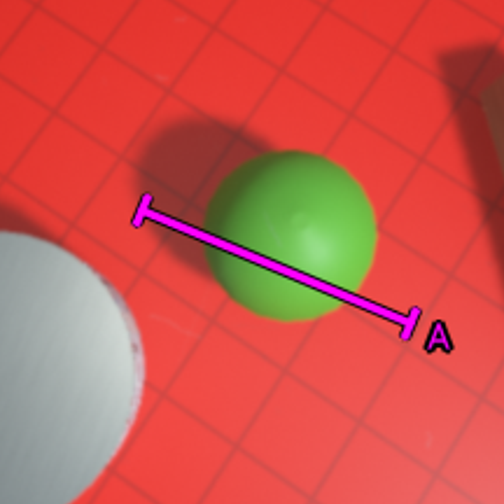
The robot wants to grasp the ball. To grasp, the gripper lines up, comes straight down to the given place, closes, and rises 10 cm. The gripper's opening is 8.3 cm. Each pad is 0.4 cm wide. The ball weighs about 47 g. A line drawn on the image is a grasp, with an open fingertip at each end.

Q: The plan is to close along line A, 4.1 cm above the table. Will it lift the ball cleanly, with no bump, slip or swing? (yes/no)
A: no
